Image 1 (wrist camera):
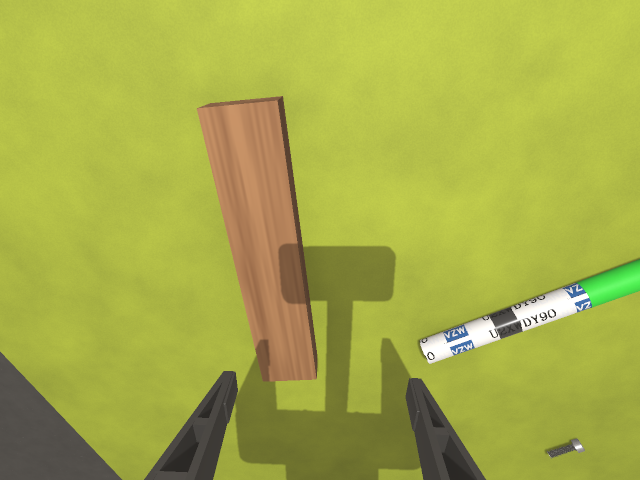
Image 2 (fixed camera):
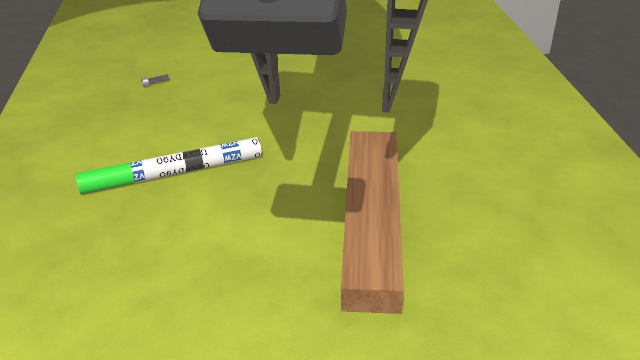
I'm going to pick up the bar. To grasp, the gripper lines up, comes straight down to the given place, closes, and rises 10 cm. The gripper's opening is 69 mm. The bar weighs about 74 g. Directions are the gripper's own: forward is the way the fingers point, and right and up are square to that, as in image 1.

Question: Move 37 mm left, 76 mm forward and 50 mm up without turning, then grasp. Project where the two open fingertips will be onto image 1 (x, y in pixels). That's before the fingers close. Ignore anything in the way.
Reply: (193, 195) and (323, 199)

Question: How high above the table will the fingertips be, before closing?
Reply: 8 mm

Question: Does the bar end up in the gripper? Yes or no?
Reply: Yes

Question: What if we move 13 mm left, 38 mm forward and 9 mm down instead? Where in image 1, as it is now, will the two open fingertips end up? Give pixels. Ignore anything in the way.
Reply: (231, 331) and (365, 336)

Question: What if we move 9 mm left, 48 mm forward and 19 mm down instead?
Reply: (244, 333) and (369, 338)
